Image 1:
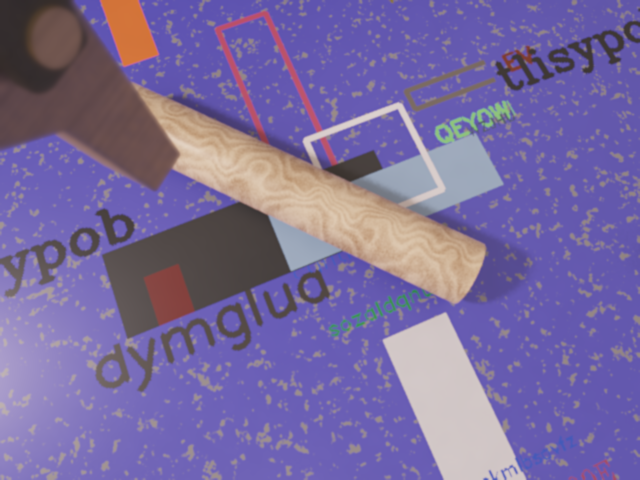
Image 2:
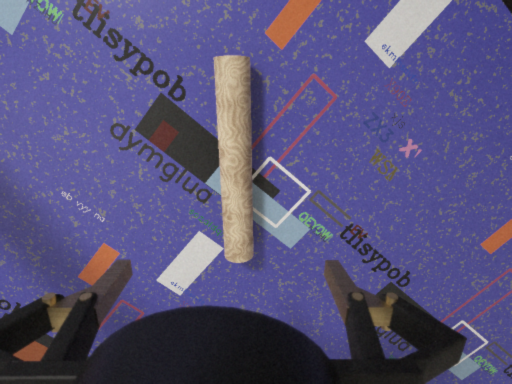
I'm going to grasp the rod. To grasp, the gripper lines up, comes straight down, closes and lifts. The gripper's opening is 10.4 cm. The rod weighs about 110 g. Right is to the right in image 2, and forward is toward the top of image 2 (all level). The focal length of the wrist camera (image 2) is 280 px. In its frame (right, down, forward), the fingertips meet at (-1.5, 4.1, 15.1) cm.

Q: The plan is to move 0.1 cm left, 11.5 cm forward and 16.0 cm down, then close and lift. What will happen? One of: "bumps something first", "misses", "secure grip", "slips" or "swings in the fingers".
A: secure grip
